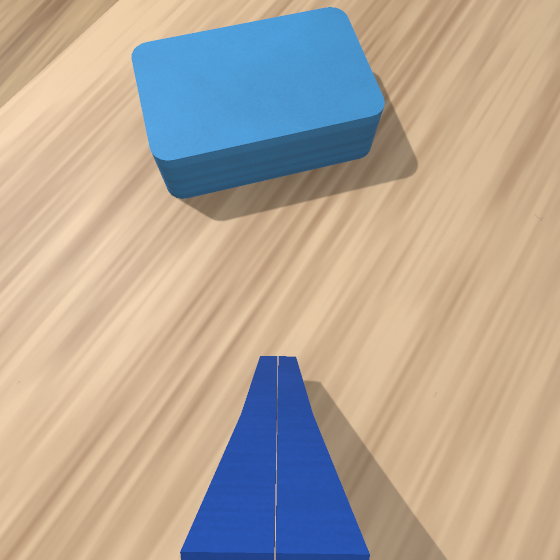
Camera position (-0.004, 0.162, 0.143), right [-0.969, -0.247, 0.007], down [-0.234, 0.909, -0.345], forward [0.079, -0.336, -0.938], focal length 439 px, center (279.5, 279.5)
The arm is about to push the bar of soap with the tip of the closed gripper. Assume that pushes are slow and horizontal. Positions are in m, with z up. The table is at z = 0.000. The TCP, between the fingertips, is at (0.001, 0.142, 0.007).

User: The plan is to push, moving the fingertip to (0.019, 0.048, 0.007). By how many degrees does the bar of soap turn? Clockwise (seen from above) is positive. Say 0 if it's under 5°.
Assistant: -19

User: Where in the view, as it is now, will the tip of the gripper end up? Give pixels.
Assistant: (292, 117)

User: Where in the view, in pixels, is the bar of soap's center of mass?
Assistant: (256, 102)
